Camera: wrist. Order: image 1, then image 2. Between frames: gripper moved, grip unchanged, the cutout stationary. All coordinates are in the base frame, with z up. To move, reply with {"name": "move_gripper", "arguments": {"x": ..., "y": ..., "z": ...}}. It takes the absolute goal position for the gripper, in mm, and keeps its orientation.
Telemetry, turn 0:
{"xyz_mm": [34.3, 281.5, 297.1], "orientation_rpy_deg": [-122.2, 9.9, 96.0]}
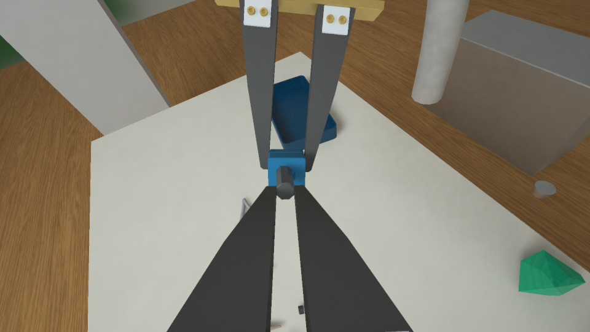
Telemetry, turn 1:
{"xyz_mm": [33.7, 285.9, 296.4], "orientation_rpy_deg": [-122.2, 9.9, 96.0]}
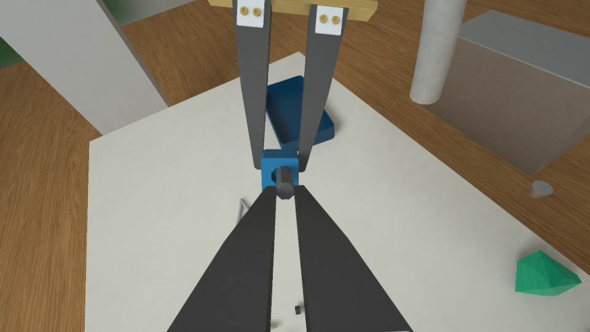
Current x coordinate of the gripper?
33.7
